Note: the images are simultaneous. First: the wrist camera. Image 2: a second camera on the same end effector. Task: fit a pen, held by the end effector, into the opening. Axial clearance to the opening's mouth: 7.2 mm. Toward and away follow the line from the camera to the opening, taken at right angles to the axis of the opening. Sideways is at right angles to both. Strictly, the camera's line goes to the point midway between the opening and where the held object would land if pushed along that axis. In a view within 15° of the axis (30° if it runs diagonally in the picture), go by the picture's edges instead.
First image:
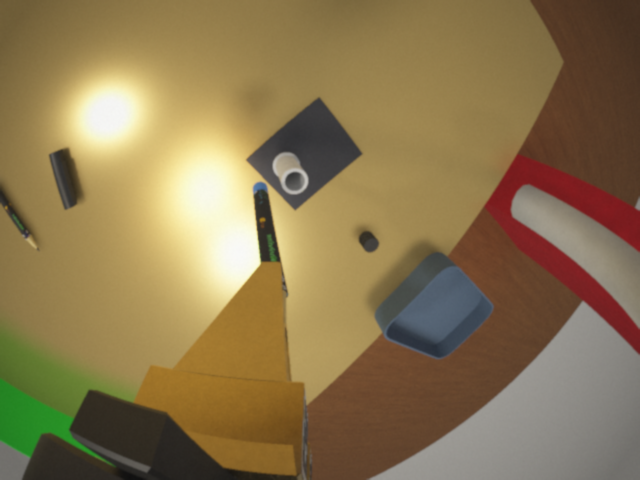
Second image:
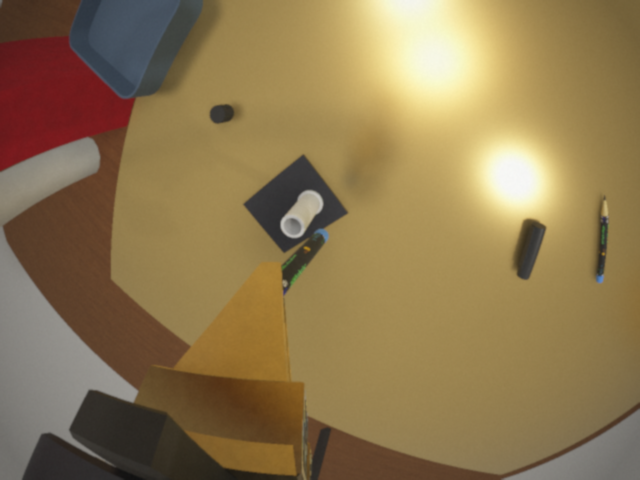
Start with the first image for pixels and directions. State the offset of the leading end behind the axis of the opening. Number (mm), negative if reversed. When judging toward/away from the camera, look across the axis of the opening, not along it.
-5.6
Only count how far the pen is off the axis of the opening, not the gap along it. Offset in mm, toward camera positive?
5.6 mm
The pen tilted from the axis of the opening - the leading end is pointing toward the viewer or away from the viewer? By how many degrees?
12° toward
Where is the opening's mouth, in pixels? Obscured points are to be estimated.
(294,181)
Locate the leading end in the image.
(259,187)
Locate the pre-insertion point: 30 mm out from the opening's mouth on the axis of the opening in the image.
(303,196)
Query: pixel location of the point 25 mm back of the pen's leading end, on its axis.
(262,210)
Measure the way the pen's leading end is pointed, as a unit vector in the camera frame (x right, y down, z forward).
[-0.24, -0.64, 0.73]
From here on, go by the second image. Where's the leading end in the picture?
(322,235)
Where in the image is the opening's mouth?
(292,226)
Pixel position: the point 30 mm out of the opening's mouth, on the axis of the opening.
(276,248)
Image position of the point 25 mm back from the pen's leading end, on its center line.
(311,247)
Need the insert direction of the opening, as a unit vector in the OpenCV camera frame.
[0.23, -0.47, 0.85]
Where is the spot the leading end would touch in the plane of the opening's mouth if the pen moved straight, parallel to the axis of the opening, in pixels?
(324,230)
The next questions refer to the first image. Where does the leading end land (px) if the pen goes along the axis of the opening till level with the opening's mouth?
(259,184)
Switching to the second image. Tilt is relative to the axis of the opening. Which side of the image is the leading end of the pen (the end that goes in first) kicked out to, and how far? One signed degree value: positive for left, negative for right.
-7°
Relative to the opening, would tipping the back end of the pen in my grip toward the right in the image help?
Yes
